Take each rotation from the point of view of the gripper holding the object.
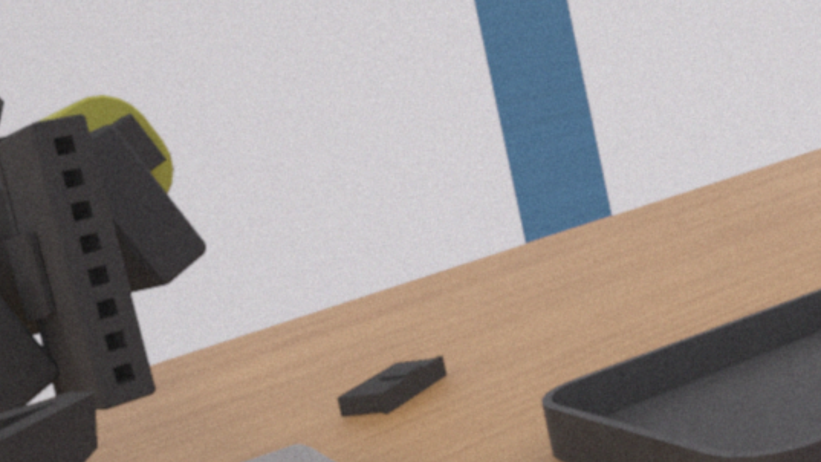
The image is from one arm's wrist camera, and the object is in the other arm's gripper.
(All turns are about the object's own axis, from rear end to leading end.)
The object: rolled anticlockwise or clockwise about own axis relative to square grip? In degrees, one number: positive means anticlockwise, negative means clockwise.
24
